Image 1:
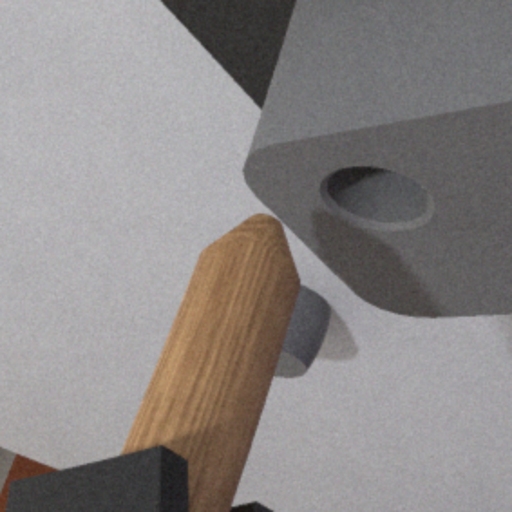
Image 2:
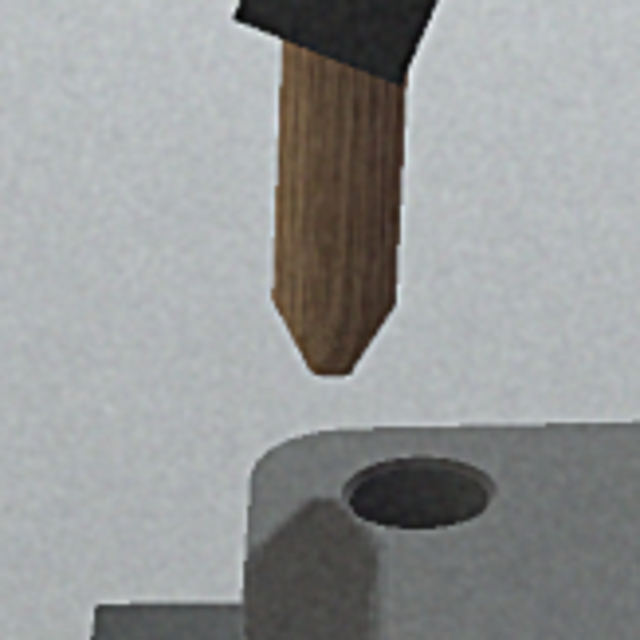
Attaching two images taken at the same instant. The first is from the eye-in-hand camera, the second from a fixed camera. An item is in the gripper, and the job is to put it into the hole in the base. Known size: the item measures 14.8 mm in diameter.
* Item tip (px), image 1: (265, 224)
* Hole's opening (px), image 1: (376, 200)
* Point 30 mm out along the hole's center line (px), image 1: (333, 383)
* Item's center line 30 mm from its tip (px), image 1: (202, 407)
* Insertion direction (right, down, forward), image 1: [0.31, -0.80, 0.51]
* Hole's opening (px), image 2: (418, 492)
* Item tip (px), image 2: (330, 370)
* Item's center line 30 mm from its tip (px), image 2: (341, 128)
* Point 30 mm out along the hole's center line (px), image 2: (412, 260)
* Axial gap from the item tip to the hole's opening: 10.5 mm
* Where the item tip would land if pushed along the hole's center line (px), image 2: (333, 448)
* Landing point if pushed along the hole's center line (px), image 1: (283, 165)
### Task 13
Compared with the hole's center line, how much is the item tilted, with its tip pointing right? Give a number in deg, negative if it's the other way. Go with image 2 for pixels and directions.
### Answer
-4
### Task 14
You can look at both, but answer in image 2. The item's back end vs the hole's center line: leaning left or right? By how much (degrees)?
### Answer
Right, 4°
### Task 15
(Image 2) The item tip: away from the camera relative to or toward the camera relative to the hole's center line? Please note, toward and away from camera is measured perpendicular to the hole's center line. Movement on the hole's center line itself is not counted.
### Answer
Away
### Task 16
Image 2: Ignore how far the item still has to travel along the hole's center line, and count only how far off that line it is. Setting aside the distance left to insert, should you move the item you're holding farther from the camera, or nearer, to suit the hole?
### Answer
Nearer
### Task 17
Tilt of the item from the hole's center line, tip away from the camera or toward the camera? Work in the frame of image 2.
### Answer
Toward
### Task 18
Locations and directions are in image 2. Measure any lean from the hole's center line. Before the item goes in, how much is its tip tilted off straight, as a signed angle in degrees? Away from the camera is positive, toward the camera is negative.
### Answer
-7°
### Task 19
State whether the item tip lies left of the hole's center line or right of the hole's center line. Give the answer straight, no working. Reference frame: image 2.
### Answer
Left
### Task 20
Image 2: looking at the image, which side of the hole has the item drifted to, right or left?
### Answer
left
